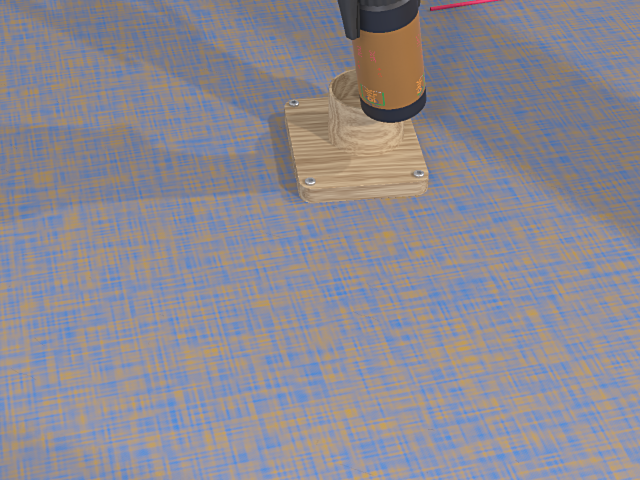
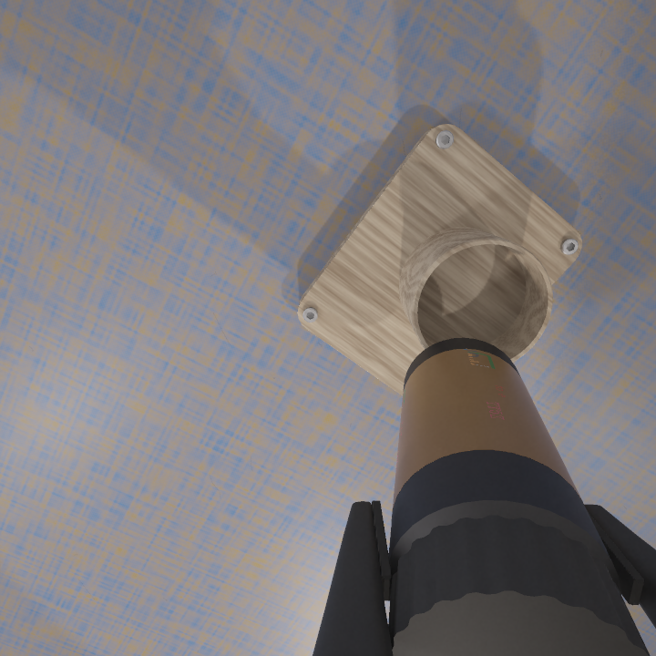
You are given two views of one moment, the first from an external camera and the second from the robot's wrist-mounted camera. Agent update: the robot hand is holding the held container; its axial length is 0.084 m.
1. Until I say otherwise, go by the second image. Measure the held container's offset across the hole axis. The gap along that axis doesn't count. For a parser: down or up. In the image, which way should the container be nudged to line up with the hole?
up
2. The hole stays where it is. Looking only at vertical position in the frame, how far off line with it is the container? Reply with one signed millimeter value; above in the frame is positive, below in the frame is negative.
-23 mm
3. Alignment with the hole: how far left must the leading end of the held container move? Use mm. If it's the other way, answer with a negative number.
-5
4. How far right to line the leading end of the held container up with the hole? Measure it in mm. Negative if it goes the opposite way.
+5
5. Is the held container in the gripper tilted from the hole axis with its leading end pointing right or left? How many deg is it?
Right, 11°
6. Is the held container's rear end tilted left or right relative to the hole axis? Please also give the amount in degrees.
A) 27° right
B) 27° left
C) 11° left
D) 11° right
C
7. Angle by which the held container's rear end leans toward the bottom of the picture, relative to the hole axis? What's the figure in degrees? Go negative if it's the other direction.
0
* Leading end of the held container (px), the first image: (393, 103)
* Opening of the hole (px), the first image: (367, 88)
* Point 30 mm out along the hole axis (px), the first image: (369, 37)
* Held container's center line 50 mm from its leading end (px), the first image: (384, 24)
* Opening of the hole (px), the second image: (482, 309)
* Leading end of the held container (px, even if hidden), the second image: (460, 388)
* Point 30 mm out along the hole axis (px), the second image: (524, 347)
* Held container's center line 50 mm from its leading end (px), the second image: (481, 502)
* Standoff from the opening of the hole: 4 mm
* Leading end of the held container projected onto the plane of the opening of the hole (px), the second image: (456, 382)
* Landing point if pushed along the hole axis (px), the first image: (393, 110)
